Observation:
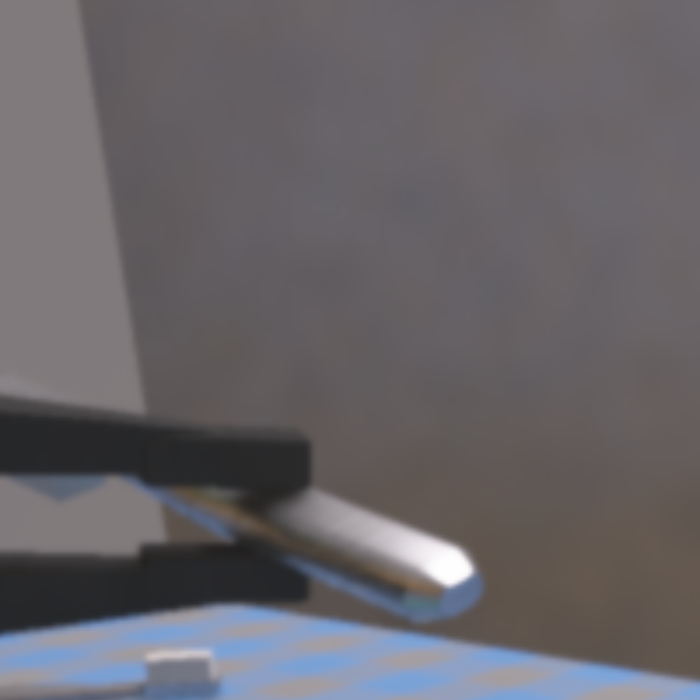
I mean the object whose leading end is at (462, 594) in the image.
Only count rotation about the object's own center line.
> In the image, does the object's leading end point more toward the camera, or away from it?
Toward
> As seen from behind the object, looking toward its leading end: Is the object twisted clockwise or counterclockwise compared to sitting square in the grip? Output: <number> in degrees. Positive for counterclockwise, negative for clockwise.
-15
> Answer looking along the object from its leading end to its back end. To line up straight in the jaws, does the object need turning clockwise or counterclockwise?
Clockwise
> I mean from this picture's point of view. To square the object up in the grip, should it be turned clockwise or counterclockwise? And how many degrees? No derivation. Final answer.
Clockwise, 15 degrees
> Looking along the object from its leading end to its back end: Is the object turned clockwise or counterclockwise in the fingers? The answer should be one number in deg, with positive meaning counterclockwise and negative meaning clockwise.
15
